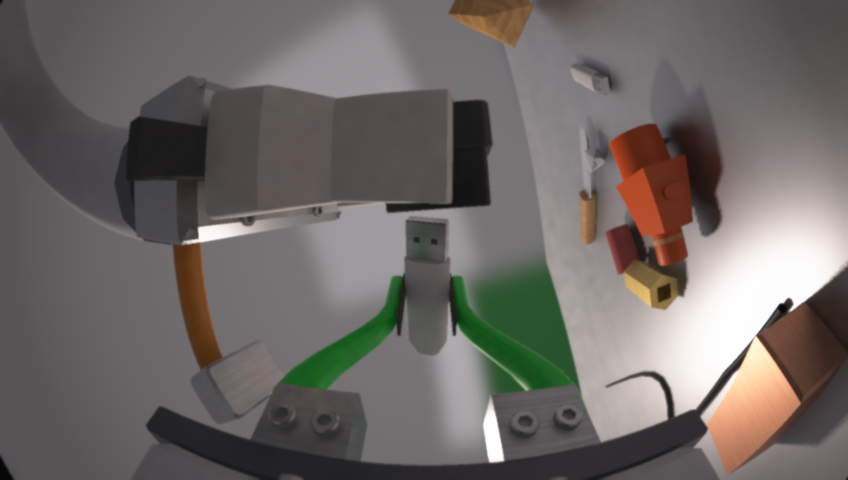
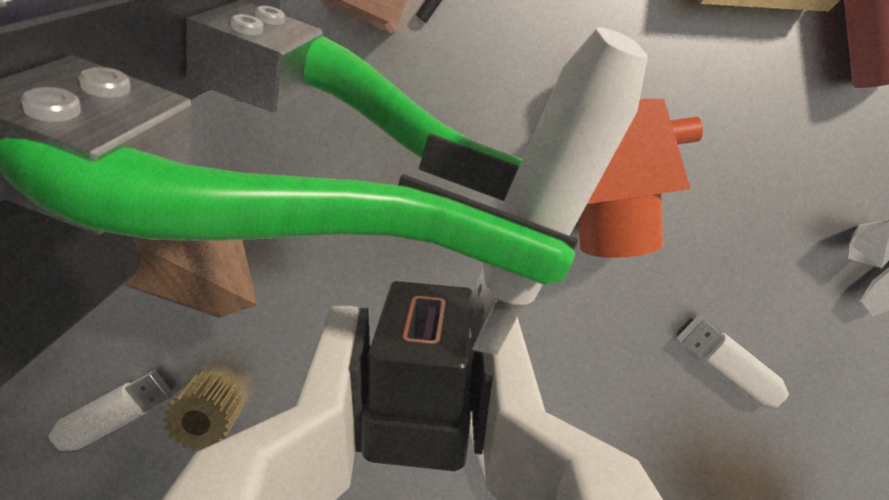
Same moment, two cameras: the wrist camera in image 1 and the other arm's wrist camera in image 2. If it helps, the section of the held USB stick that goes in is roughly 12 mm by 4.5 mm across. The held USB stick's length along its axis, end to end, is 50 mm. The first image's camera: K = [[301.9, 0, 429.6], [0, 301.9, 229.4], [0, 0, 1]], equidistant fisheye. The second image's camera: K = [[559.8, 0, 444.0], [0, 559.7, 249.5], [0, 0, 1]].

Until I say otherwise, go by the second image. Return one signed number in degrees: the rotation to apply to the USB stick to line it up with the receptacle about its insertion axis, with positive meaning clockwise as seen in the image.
7
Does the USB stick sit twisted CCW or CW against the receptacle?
It sits twisted 7° CCW.
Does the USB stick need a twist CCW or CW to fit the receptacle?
It needs a 7° twist CW.
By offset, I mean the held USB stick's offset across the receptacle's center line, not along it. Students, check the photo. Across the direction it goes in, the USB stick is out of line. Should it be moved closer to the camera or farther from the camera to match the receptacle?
Farther
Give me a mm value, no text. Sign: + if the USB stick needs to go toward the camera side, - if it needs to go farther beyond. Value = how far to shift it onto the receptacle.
-6
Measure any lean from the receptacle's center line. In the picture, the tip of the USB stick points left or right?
left
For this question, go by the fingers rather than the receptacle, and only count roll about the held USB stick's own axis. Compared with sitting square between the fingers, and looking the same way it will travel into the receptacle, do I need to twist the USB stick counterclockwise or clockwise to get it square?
clockwise
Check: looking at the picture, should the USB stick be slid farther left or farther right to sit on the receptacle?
Farther left
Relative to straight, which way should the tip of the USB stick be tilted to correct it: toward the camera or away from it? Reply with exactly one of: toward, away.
toward
